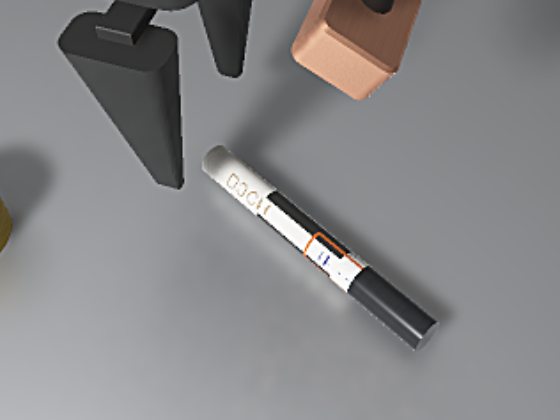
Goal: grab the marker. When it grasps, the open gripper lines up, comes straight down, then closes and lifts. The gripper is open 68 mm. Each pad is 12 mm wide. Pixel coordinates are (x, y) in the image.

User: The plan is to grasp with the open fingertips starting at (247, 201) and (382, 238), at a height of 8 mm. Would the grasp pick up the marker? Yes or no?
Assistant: No
